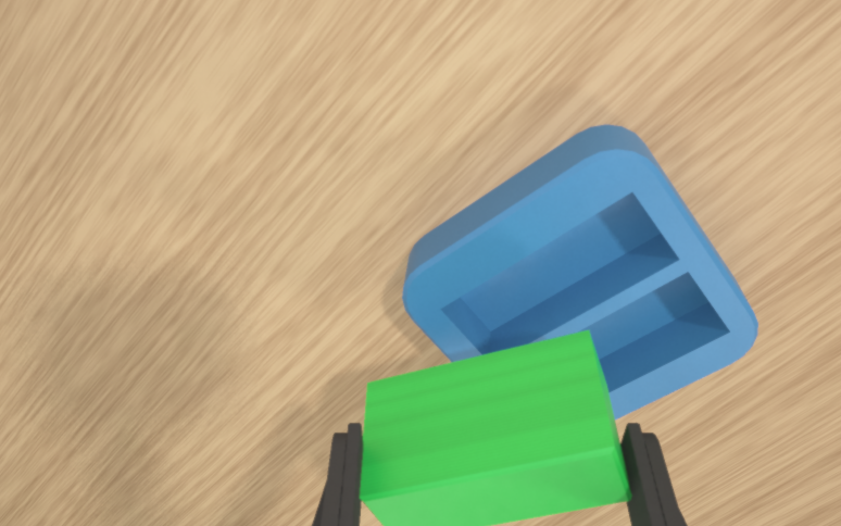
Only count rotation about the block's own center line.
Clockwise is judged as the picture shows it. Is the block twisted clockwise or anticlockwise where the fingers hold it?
anticlockwise
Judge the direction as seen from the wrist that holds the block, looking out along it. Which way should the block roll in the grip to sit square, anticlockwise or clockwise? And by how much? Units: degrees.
clockwise, 20 degrees
